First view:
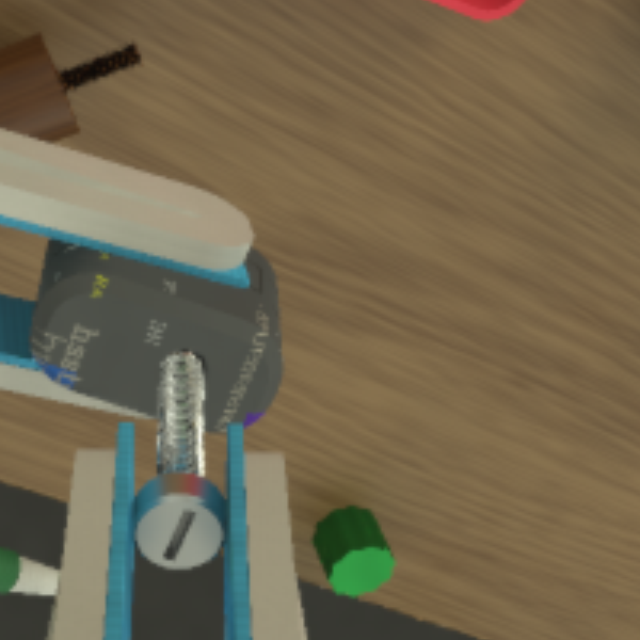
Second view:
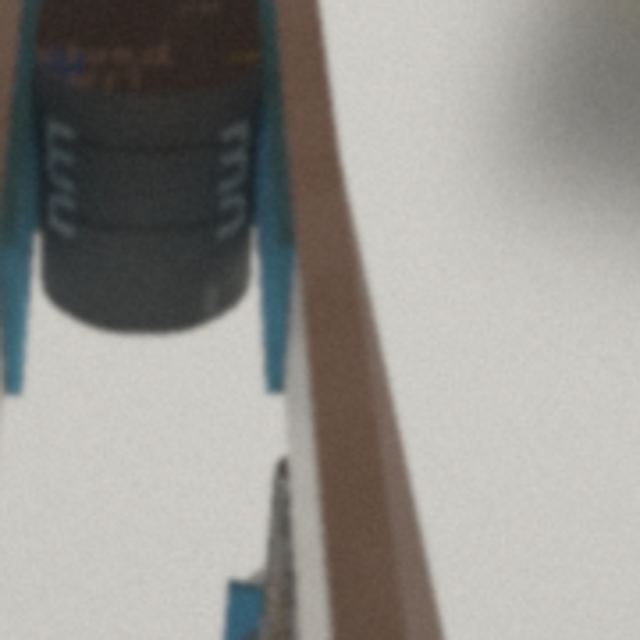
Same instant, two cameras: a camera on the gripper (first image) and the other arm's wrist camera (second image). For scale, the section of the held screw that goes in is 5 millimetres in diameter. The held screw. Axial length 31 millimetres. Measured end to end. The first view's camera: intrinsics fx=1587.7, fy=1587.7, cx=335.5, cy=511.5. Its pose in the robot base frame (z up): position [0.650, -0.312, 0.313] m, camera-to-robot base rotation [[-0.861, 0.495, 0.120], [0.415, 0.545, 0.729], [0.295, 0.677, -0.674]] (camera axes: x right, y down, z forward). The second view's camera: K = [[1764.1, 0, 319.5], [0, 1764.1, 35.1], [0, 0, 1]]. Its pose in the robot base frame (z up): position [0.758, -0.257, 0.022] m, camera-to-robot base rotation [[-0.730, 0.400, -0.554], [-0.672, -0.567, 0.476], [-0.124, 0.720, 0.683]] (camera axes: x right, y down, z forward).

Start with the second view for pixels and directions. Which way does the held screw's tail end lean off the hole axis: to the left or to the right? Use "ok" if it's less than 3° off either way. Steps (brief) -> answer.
Leading end at (297,468)
20 mm back along its center line: (284,612)
If it were straight, that would be at (288,615)
The difference has a component of 4.1 px to the left
At about 9.47 px/mm, that's 4.1 / 9.47 = 0.4 mm
Its tail end leans asin(0.4 / 20) = 1° that way, so its leading end points to the right
So: ok
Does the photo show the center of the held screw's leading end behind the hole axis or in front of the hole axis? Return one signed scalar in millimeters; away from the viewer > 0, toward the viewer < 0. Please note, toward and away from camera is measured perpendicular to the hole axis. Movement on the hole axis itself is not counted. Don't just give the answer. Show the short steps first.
The second view: leading end at (297,468), hole at (150,213)
The first view: leading end at (181,369), hole at (185,370)
Let g be the gap along the axis, d the offset away from the second view's camera, and s the offset to the right in the second view
s ≈ 15.4 mm
In the second view it looks 25.3 mm out along the axis: 0.84 g - 0.55 d + 0.03 s = 25.3
In the first view it looks -0.4 mm across the axis (right is positive): 0.97 d + 0.26 s = -0.4
Solving: g = 26.6 mm, d = -4.5 mm
So: -4.5
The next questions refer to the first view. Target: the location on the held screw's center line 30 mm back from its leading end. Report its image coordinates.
(179,530)
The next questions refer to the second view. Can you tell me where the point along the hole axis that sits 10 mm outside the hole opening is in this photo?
(148,299)
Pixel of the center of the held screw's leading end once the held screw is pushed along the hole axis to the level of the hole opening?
(312,246)
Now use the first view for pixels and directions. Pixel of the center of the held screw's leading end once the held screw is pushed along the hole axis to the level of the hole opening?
(185,262)
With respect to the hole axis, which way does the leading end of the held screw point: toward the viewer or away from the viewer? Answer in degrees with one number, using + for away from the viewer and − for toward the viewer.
-1
